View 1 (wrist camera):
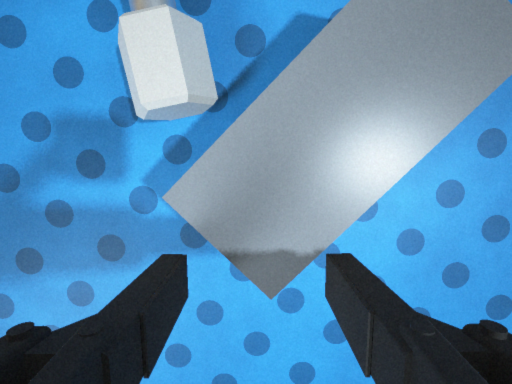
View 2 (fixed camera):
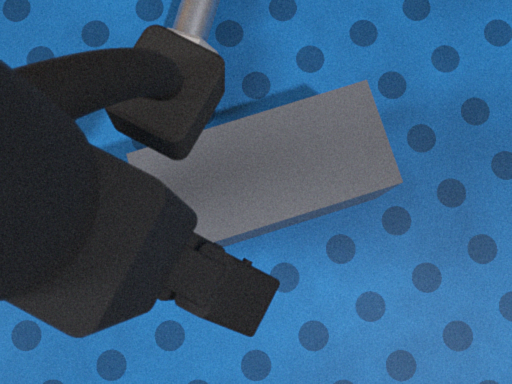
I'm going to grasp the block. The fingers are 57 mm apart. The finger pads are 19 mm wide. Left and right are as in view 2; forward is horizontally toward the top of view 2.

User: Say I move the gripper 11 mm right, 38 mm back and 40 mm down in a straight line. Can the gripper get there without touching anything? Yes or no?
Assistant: Yes
